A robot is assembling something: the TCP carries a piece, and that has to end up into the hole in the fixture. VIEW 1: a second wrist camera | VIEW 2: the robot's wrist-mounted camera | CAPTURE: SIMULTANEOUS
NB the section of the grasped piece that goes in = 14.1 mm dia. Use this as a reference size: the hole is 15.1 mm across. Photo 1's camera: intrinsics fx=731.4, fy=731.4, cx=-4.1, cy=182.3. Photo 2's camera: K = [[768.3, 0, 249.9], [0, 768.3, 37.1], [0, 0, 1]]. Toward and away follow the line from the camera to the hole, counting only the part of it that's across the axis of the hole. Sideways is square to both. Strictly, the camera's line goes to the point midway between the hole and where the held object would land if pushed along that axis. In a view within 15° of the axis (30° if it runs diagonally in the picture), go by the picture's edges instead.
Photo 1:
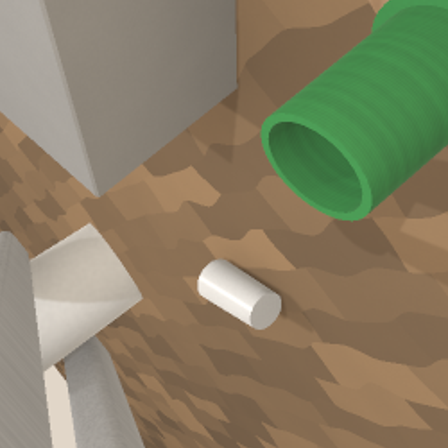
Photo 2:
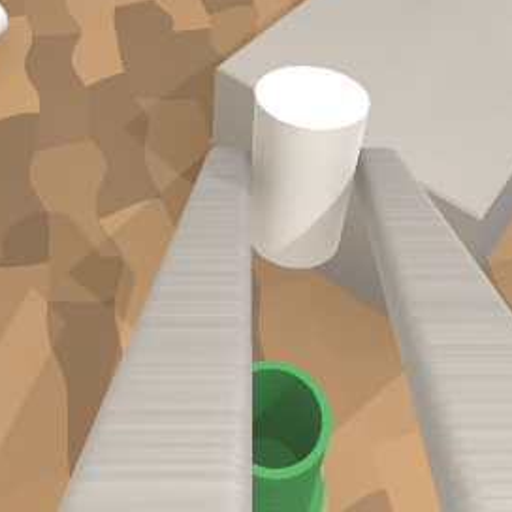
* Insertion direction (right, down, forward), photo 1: [0.78, -0.60, 0.17]
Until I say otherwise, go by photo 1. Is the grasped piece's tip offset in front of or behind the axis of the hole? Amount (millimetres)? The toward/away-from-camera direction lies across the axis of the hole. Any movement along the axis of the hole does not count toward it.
12 mm behind
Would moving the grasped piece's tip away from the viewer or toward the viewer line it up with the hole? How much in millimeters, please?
12 mm toward
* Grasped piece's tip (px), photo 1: [115, 260]
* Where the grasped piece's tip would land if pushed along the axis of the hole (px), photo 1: [245, 154]
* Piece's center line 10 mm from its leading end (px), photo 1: [58, 299]
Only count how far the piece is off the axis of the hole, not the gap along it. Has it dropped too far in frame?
No
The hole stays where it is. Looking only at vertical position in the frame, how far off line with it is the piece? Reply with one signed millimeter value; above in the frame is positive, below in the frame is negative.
+7 mm
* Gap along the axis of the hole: 26 mm
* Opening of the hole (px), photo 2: [273, 416]
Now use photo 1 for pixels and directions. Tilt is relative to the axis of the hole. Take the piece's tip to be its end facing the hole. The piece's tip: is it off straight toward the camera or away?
Toward, by 9°.
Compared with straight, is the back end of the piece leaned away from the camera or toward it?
Away from the camera
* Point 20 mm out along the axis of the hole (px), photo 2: [285, 346]
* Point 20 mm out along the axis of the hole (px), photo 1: [202, 260]
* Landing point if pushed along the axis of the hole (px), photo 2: [278, 331]
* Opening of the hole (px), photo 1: [312, 167]
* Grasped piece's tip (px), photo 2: [293, 234]
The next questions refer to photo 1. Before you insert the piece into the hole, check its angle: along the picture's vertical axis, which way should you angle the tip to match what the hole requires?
Up
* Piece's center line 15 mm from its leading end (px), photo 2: [304, 151]
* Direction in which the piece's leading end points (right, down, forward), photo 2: [-0.07, 0.88, 0.48]
